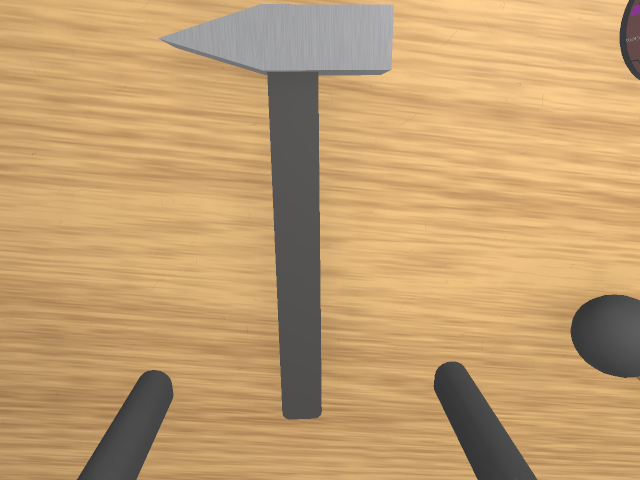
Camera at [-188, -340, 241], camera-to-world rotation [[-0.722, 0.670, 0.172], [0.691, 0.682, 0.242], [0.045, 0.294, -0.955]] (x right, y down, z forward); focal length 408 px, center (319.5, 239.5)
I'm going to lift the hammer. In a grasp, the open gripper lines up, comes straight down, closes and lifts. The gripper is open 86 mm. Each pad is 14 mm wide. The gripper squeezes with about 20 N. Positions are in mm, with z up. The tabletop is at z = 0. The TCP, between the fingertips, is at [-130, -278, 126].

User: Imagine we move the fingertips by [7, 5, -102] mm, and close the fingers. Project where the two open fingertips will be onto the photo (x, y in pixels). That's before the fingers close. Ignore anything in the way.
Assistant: [225, 286] and [375, 283]

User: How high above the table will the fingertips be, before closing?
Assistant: 25 mm

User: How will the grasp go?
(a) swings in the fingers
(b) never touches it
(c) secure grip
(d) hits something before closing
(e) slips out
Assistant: b

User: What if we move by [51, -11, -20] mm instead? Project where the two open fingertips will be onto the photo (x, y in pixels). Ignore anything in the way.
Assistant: [81, 417] and [303, 410]

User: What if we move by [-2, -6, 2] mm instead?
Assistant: [160, 375] and [427, 367]

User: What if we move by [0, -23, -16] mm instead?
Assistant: [134, 318] and [379, 313]

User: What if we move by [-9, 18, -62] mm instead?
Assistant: [254, 315] and [431, 311]

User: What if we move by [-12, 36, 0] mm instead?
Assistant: [278, 429] and [523, 421]

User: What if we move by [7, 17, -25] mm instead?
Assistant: [213, 381] and [427, 375]

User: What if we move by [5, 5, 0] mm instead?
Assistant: [175, 405] and [432, 397]
